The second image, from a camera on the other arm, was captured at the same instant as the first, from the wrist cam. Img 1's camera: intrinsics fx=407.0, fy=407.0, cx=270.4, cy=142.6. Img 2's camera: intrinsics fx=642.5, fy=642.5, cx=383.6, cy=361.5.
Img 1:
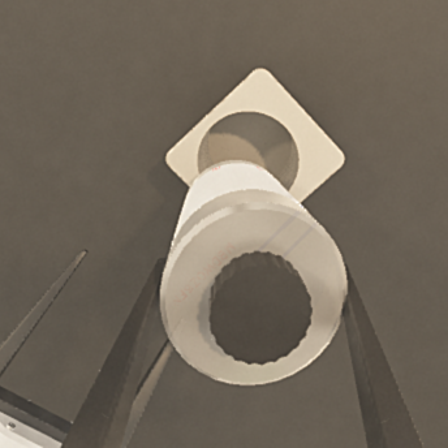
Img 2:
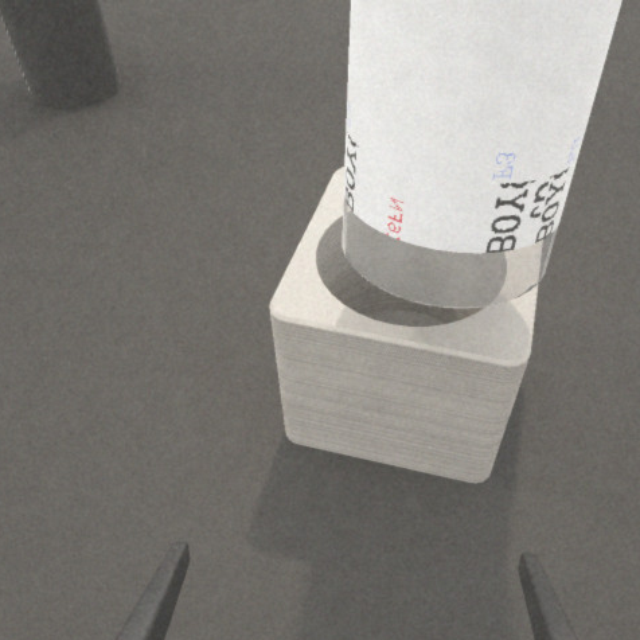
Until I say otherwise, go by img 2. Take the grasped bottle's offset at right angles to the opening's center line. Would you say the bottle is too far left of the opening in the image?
No
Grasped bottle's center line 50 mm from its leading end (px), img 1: (240,231)
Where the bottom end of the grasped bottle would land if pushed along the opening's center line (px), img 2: (435,306)
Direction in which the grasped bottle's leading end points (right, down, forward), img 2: [-0.08, 0.76, 0.65]
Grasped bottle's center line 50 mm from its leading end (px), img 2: (468,88)
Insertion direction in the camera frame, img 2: [-0.04, 0.64, 0.76]
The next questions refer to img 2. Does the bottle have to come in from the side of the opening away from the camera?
No
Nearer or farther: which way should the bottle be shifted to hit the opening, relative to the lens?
Farther
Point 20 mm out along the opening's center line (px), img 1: (247,169)
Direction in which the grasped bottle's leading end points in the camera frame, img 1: [-0.15, -0.07, 0.99]
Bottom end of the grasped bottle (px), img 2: (443,252)
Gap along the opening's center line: 24.3 mm
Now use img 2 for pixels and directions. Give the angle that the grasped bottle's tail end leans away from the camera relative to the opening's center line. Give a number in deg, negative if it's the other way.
9.4
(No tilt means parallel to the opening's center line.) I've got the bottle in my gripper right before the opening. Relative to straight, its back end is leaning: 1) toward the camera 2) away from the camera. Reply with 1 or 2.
2
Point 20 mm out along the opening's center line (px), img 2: (416,212)
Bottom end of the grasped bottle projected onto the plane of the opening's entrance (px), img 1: (237,197)
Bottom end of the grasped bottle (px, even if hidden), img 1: (235,208)
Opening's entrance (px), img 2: (411,256)
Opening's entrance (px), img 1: (248,161)
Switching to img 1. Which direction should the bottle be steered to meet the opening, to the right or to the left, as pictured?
It should be steered to the right.
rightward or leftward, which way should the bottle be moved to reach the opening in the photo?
rightward
